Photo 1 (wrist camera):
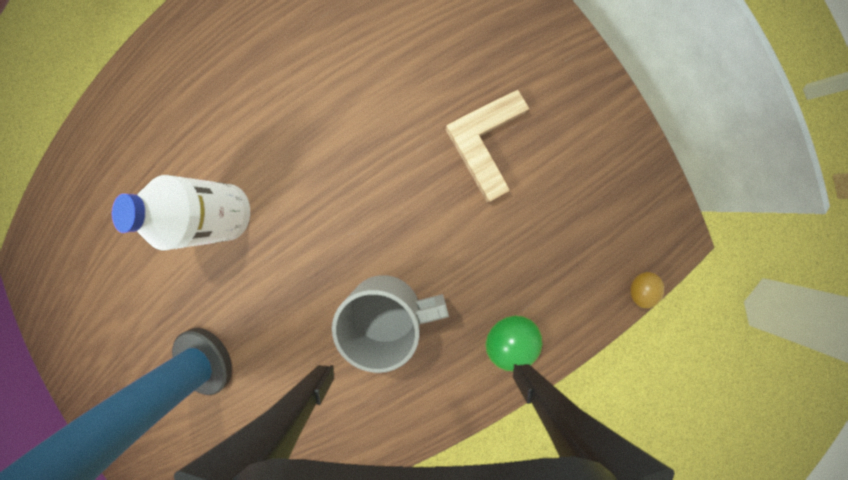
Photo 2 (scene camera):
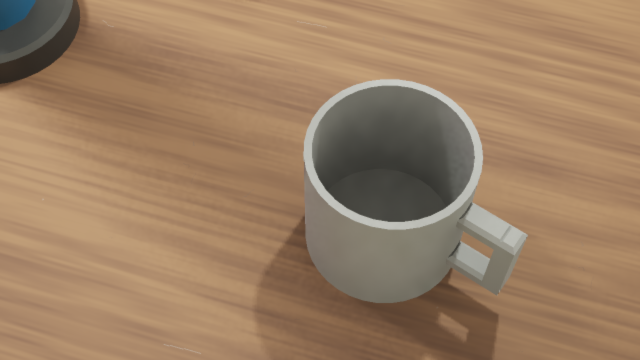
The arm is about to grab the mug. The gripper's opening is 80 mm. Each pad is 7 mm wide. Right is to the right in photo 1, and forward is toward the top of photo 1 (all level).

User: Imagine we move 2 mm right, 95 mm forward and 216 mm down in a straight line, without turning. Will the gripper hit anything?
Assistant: No
